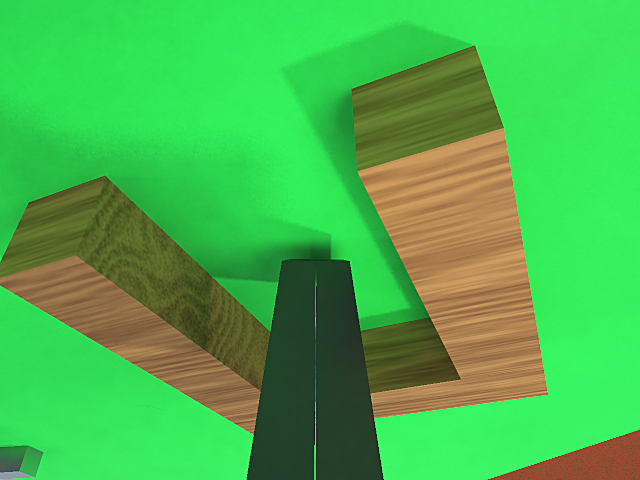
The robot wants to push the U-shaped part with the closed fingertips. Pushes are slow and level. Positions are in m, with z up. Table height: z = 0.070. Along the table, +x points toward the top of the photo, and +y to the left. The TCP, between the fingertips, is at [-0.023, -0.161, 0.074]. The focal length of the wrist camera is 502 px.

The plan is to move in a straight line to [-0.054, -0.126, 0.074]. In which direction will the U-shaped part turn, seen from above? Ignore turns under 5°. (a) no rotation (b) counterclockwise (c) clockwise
b
